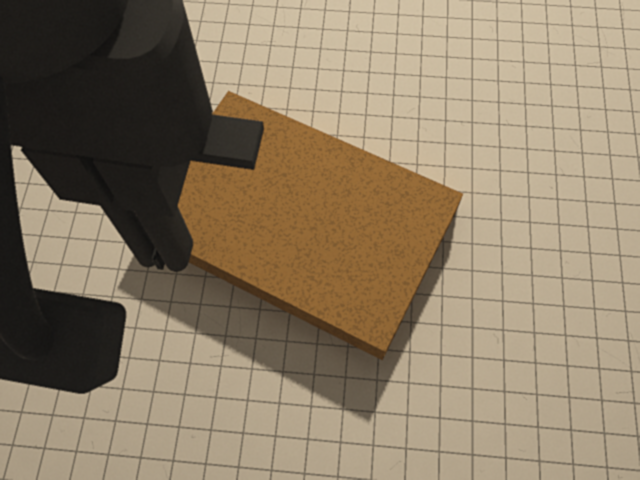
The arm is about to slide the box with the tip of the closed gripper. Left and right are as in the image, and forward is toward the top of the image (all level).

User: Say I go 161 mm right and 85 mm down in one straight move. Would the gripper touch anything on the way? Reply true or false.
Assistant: true
